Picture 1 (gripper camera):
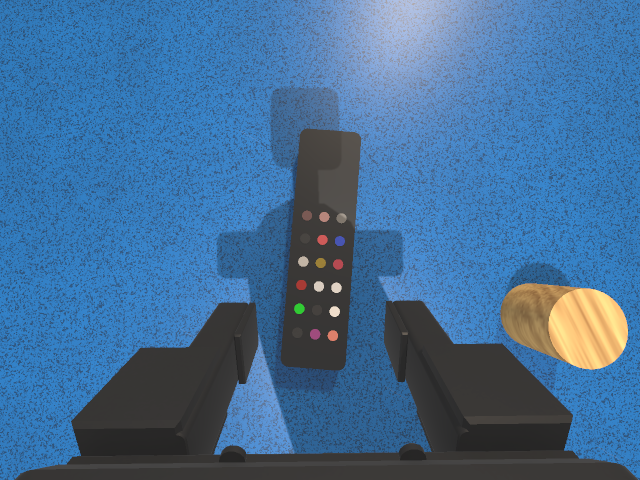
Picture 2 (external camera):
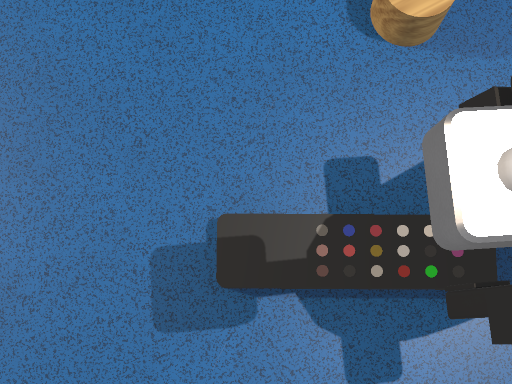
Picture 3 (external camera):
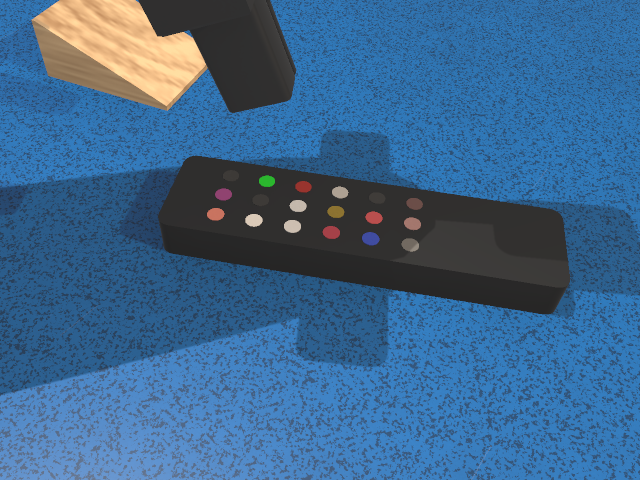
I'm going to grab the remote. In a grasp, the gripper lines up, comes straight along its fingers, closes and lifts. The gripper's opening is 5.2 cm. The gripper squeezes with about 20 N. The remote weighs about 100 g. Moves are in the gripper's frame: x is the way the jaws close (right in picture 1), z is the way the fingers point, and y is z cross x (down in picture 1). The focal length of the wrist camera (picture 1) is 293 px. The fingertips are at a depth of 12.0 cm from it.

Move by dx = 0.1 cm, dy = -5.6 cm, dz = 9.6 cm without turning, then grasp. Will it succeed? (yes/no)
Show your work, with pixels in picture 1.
Open fingertips: [282, 172] and [359, 171]
Their height above the table: 2.6 cm
Way in: clear.
Between the pads: nothing. They close 0.6 cm short of it.
Answer: no

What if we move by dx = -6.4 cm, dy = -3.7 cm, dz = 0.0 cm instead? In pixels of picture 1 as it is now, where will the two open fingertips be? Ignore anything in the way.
[79, 236] and [218, 235]

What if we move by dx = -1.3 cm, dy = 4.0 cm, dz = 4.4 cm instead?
[254, 343] and [342, 342]
